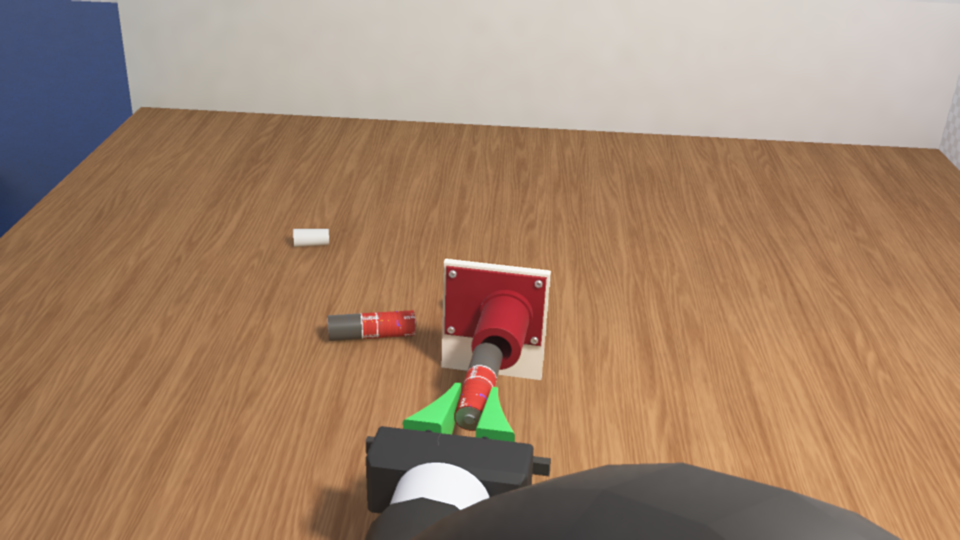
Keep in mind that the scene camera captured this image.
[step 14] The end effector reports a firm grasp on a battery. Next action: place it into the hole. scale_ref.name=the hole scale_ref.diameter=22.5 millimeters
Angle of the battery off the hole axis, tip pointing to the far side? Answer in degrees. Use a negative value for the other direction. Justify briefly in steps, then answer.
If it were straight, the battery would be seen about 34° from end-on
It's seen about 37° from end-on
Its back end leans 37 - 34 = 3° to the far side, so its tip points to the near side
Answer: -3
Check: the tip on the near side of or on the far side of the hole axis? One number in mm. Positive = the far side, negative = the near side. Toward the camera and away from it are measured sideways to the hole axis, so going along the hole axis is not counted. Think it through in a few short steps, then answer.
Tip at (487, 355), hole at (496, 349)
Gap along the axis ≈ 2.9 mm
Pushed straight in, it lands at (488, 352)
Its miss has a component of 5.8 px to the far side
Scale that way ≈ 1.18 px/mm
Offset = 5.8 / 1.18 = 4.9 mm
Answer: 4.9
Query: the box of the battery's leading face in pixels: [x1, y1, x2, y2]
[473, 342, 502, 367]
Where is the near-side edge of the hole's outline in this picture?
(499, 336)
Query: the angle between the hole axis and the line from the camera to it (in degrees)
34°
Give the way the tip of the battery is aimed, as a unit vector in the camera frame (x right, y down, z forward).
[0.17, -0.51, 0.84]
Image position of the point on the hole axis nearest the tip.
(495, 351)
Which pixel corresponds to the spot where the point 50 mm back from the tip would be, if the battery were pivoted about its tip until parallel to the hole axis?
(475, 395)
